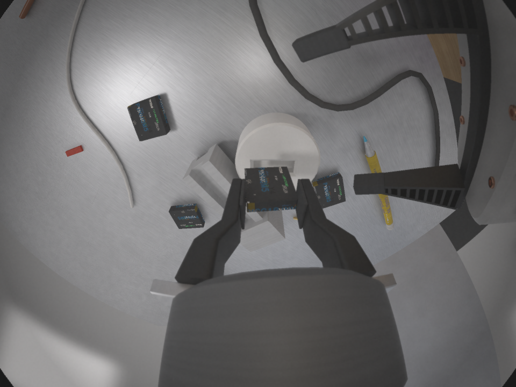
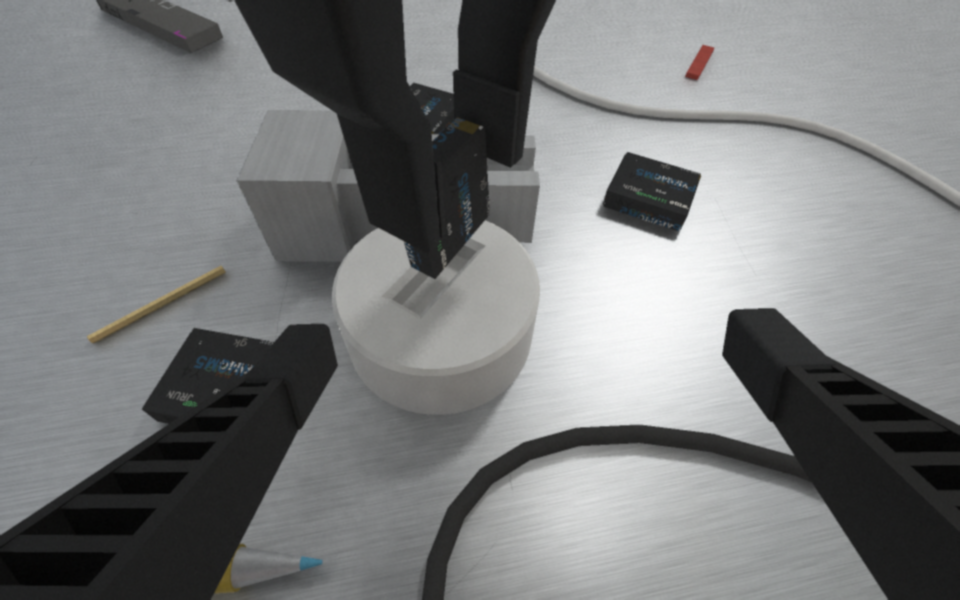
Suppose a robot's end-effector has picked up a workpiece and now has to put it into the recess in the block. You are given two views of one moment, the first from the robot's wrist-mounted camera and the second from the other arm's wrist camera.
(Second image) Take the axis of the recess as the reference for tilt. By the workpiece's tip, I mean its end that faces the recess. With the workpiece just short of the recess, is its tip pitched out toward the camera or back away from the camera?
Back away from the camera

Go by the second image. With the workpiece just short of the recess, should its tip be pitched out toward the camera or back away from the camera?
Out toward the camera

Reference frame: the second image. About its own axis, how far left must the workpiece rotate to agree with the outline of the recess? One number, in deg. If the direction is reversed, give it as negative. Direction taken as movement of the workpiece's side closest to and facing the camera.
0

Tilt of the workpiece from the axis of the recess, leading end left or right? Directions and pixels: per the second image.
Right

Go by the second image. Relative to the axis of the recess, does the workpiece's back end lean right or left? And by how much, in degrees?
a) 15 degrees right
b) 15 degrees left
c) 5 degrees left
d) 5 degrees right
c

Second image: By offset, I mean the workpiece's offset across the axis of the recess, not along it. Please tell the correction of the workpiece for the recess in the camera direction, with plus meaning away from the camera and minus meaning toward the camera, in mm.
-3.7 mm

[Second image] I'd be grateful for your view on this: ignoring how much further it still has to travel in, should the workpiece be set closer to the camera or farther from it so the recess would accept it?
closer

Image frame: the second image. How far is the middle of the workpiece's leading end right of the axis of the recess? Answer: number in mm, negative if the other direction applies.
5.3

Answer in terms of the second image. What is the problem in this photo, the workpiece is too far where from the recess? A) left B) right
B
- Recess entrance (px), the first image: (273, 168)
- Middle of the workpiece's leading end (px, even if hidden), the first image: (265, 172)
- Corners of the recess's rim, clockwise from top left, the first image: (252, 161), (295, 162), (293, 174), (253, 173)
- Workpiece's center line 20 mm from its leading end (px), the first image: (269, 191)
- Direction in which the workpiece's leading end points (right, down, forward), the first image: [-0.09, -0.65, 0.75]
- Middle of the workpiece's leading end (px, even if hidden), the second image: (452, 241)
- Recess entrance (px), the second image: (435, 270)
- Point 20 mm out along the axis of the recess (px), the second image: (431, 221)
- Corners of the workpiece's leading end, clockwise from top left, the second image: (467, 208), (486, 216), (434, 278), (415, 267)
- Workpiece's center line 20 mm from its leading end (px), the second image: (443, 190)
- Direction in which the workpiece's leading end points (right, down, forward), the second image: [0.06, 0.55, 0.83]
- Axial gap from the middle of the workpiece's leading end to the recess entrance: 8.0 mm
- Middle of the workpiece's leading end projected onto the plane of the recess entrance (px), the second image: (452, 259)
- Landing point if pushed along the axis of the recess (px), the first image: (265, 165)

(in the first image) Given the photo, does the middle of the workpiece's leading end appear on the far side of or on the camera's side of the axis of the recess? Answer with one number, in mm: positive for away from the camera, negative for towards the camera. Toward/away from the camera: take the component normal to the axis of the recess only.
-2.5

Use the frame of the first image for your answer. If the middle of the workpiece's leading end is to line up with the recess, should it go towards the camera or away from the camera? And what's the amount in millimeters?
2.5 mm away

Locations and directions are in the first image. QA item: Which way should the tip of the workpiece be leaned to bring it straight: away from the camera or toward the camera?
The tip should be leaned 2° away from the camera.

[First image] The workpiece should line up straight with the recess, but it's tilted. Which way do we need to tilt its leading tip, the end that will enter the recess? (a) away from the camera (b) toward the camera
a
